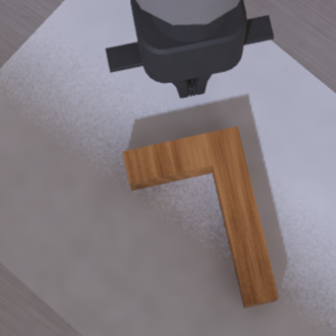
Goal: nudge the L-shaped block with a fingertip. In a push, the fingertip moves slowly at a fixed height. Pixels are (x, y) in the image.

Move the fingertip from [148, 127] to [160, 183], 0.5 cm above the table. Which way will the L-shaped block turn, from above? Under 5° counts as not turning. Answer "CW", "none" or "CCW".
CCW
